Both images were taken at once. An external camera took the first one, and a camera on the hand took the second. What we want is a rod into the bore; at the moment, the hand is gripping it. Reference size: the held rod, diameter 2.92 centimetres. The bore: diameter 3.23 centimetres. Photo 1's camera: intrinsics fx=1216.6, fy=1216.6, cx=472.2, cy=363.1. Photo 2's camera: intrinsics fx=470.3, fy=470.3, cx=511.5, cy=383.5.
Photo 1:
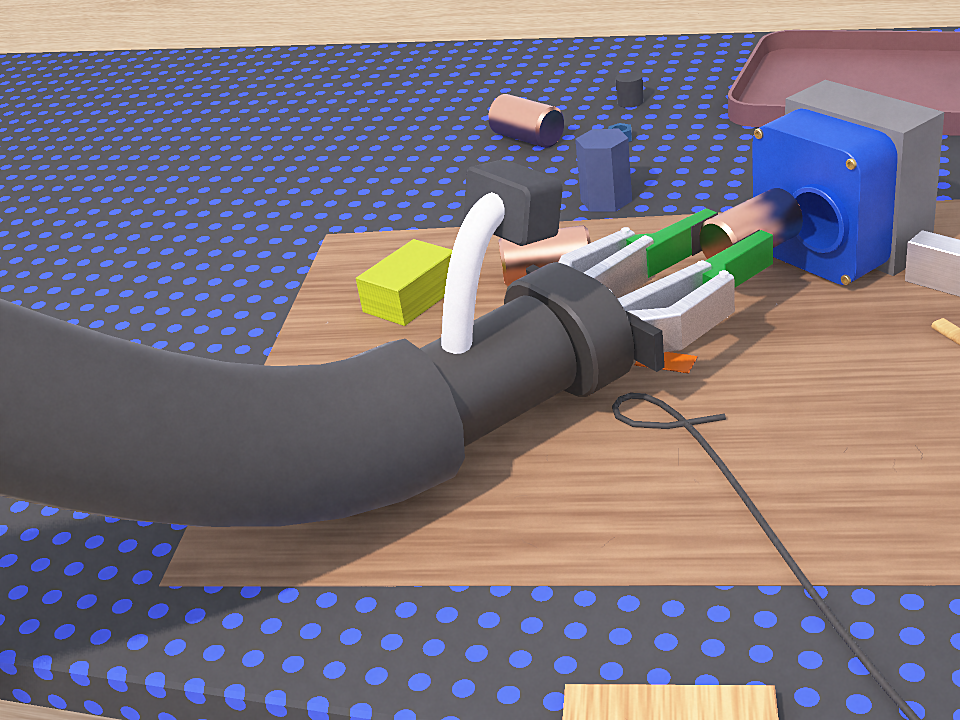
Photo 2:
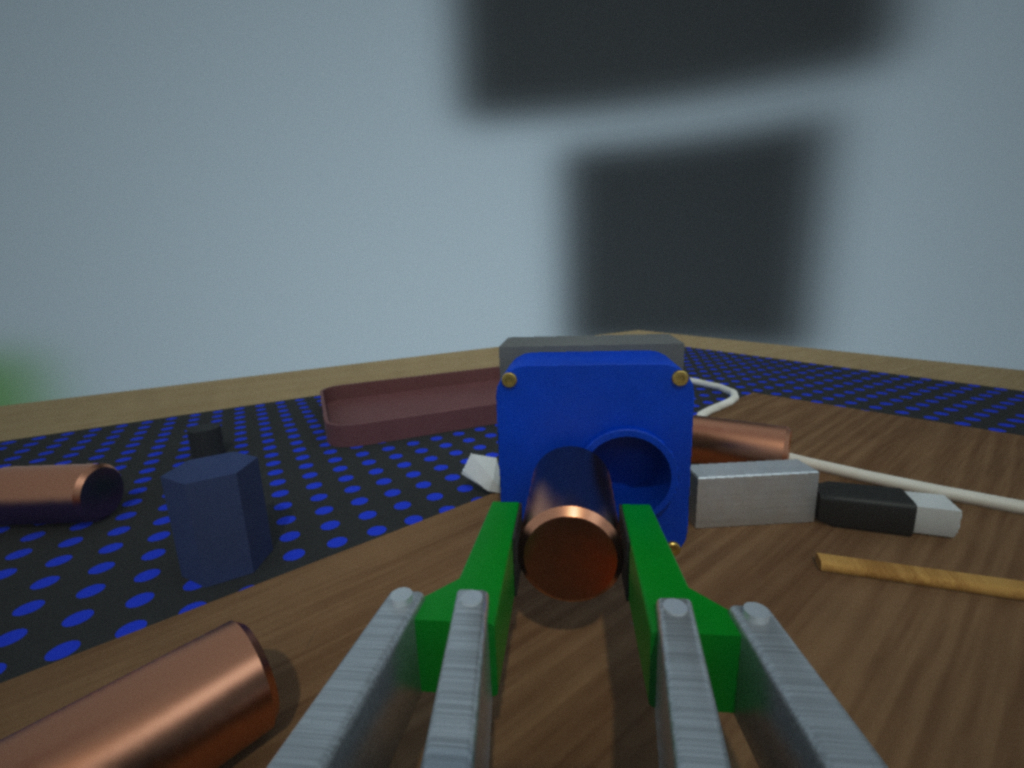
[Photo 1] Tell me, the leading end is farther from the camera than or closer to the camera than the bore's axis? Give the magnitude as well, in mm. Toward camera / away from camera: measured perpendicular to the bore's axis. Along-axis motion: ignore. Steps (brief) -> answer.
Photo 1: leading end at (784, 212), bore at (814, 220)
Photo 2: leading end at (571, 481), bore at (626, 477)
Let g be the gap along the axis, d the offset away from photo 1's camera, and s the offset downward in photo 1
s ≈ -11.8 mm
In photo 1 it looks 11.6 mm out along the axis: 0.73 g + 0.68 d + 0.01 s = 11.6
In photo 2 it looks -20.1 mm across the axis (right is positive): -0.91 d + 0.4 s = -20.1
Solving: g = 0.3 mm, d = 16.9 mm
=> Farther, 16.9 mm
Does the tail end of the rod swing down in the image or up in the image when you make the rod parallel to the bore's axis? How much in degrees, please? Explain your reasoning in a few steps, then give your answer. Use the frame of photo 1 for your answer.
Leading end at (784, 212)
50 mm back along its center line: (718, 244)
If it were straight, that would be at (719, 246)
The difference has a component of 1.7 px up in the image
At about 1.9 px/mm, that's 1.7 / 1.9 = 0.9 mm
Its tail end leans asin(0.9 / 50) = 1° that way, so its leading end points down in the image
=> Down, 1°
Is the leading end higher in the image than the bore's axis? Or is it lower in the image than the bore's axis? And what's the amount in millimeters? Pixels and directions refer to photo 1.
Higher, 11.8 mm
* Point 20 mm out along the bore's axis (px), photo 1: (789, 234)
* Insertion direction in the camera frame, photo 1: [0.80, -0.42, 0.44]
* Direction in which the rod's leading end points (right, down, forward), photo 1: [0.80, -0.40, 0.44]
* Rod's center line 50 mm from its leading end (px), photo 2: (569, 555)
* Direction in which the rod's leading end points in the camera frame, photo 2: [0.13, -0.21, 0.97]
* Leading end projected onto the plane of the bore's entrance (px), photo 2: (571, 480)
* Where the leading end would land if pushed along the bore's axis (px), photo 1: (784, 211)
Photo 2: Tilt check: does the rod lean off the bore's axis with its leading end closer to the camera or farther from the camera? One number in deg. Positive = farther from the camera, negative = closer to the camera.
+1
